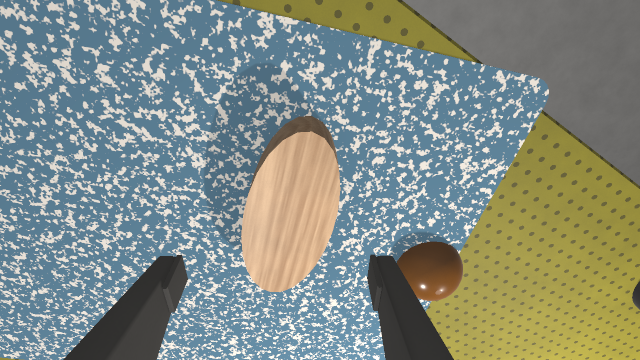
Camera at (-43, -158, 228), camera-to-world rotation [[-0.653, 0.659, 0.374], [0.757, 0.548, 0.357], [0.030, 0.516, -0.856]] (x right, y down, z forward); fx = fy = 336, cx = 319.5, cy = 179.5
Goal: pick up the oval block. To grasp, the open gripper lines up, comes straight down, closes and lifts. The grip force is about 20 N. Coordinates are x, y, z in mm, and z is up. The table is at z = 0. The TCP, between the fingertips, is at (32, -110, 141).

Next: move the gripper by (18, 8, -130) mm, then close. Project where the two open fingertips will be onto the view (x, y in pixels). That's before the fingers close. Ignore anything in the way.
(239, 151) and (330, 152)

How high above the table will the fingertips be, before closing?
11 mm

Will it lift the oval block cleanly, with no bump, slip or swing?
No
